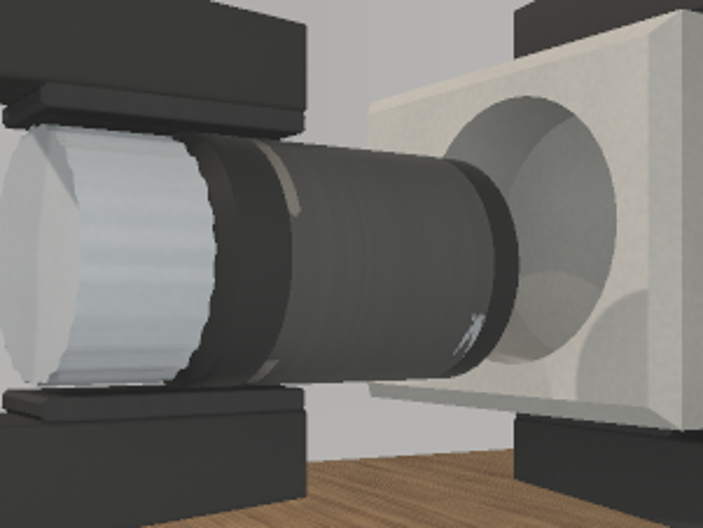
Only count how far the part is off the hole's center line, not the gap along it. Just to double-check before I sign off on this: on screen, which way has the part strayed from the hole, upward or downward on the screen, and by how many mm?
Downward, 4.6 mm

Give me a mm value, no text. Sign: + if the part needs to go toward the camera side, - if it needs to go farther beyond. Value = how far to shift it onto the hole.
-2.4

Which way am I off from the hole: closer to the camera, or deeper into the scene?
Closer to the camera.
